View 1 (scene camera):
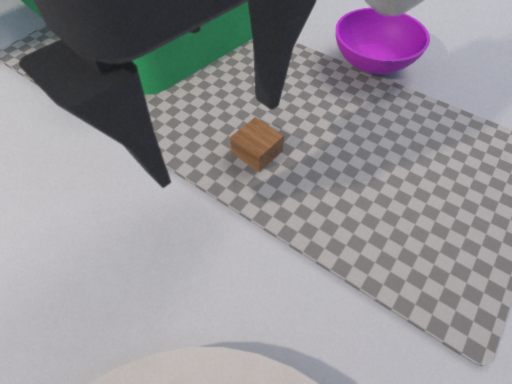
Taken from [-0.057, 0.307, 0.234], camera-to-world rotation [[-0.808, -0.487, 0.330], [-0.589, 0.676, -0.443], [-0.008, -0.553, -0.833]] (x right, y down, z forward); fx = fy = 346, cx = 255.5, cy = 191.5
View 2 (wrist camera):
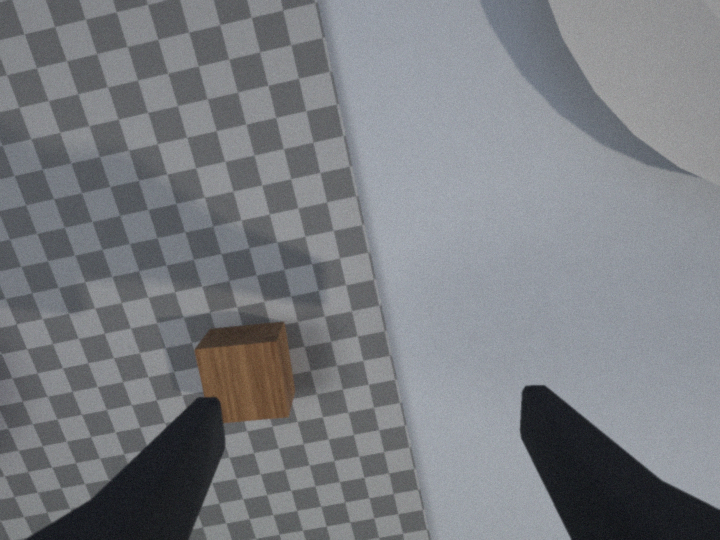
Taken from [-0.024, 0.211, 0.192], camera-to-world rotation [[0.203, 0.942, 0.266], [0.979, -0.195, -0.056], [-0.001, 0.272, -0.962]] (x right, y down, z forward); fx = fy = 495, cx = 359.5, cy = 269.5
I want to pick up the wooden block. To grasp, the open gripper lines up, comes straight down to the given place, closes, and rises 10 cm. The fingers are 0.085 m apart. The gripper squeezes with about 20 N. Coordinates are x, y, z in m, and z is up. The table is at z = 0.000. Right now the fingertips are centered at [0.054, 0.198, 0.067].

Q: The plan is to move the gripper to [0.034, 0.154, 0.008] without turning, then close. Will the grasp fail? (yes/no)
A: yes

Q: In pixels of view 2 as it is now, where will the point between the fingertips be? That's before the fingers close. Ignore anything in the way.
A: [247, 309]

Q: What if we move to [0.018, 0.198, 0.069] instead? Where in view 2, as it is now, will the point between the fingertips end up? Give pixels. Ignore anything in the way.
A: [345, 303]

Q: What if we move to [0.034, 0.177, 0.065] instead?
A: [284, 365]

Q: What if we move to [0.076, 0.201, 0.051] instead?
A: [390, 446]
